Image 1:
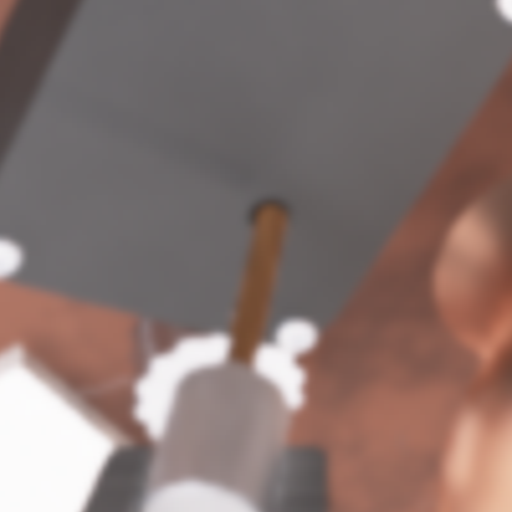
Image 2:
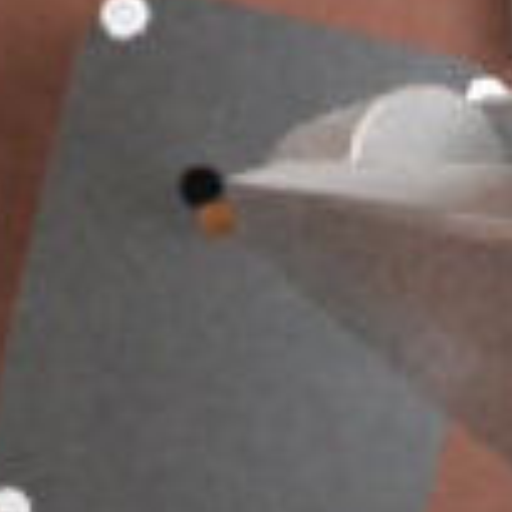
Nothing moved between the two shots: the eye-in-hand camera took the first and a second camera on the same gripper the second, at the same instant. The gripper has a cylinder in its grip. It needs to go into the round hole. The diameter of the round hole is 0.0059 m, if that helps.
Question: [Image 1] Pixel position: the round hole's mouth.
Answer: (269, 216)

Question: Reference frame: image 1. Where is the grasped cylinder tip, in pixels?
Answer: (272, 216)

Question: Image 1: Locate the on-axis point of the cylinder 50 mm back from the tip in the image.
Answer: (215, 472)

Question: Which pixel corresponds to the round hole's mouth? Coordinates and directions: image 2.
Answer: (201, 187)

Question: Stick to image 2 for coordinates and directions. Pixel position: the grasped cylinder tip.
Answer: (213, 220)

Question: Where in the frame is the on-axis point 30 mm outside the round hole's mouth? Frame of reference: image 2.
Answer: (213, 191)

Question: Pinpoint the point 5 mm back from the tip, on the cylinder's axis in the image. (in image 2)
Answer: (226, 217)

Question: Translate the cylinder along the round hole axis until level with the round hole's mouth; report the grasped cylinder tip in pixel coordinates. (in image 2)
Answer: (211, 218)

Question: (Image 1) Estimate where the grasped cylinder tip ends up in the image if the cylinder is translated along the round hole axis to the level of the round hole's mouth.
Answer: (267, 194)

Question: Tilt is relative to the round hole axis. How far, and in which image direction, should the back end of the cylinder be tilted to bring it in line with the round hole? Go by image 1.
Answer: 17° to the right

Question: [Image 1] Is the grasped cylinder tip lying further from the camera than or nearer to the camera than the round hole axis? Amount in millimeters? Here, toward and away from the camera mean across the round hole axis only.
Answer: Nearer, 5 mm
